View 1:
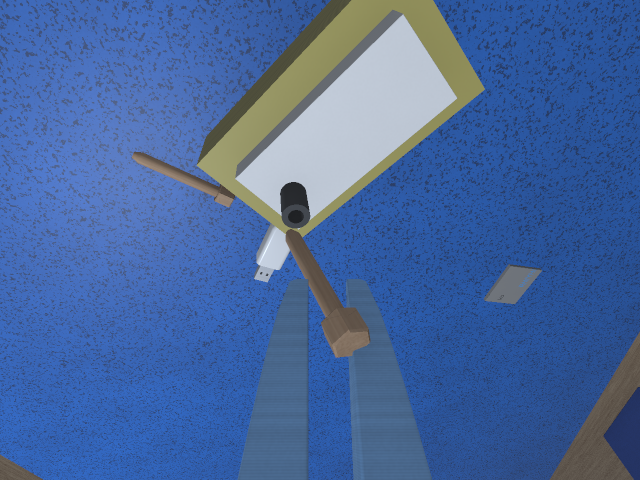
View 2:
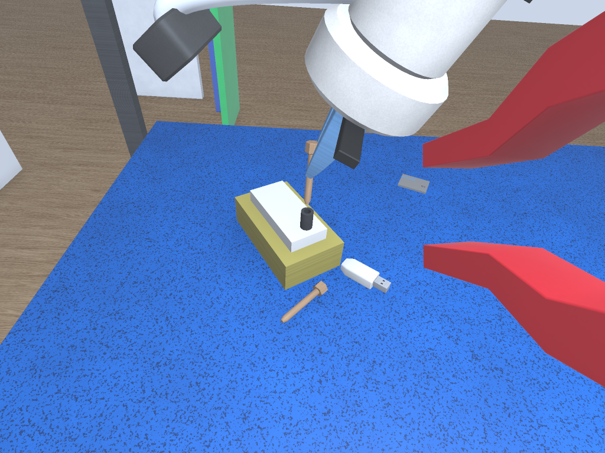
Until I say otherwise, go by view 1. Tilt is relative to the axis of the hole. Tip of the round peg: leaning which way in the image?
Left
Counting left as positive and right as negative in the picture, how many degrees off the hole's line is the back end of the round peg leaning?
-15°
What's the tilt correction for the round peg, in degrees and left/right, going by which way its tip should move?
15° right
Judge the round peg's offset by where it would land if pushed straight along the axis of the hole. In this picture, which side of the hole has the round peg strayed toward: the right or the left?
It has strayed toward the left.
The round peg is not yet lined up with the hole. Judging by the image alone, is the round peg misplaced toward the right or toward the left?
Toward the left
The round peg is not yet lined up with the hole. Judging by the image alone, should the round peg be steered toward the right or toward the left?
Toward the right
